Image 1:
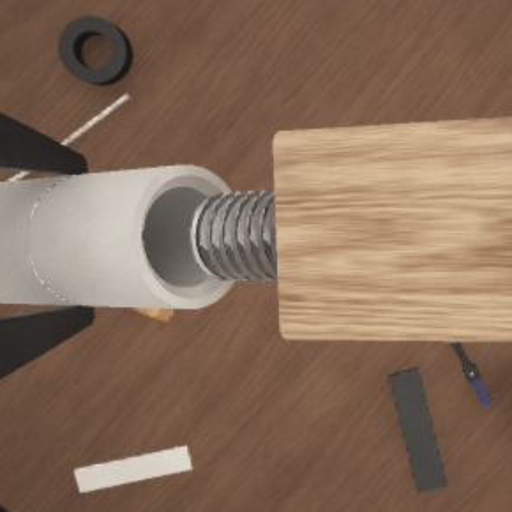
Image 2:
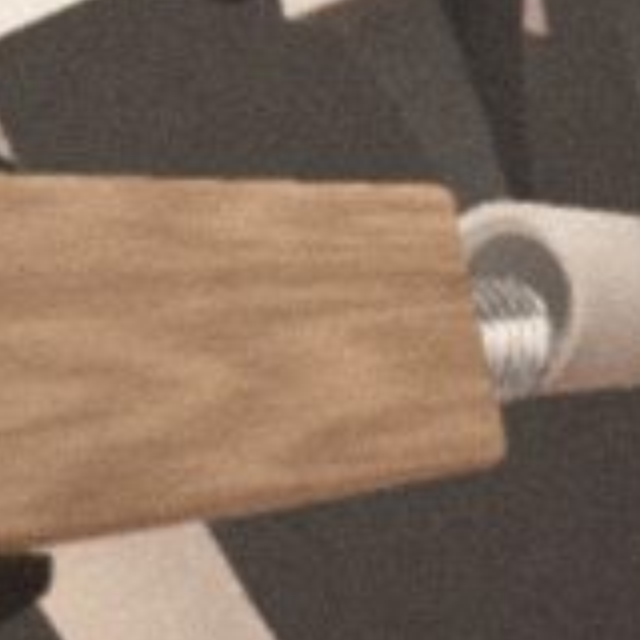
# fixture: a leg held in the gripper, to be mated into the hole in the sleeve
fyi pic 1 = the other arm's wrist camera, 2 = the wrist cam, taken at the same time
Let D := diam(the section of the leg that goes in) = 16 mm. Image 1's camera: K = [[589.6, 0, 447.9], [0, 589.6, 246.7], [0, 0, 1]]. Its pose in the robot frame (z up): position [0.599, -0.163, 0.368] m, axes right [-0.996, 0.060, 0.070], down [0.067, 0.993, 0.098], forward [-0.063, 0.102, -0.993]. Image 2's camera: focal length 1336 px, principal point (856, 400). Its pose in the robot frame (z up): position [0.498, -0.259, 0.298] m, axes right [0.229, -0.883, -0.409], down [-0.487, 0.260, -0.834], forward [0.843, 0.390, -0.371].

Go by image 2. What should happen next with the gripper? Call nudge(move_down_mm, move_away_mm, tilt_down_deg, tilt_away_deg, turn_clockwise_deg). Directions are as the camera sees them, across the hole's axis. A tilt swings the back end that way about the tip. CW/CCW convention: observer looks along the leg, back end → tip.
nudge(-4.9, 0.8, -2, 0, 0)
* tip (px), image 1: (220, 237)
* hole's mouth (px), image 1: (194, 237)
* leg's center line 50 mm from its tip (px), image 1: (489, 230)
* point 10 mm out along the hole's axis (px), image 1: (240, 235)
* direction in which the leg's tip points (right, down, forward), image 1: [-0.93, 0.01, 0.36]
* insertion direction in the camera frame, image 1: [-0.92, 0.02, 0.39]
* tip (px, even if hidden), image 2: (505, 339)
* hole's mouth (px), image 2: (503, 300)
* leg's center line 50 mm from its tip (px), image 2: (163, 367)
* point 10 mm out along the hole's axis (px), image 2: (450, 299)
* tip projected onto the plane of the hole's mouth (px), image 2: (509, 339)
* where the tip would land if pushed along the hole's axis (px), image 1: (216, 237)
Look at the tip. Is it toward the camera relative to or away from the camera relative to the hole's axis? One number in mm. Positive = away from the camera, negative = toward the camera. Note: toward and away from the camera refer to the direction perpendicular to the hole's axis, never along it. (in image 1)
5.0
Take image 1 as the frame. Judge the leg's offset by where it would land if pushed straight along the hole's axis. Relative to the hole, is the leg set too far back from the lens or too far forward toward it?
Too far back from the lens, 5.0 mm.
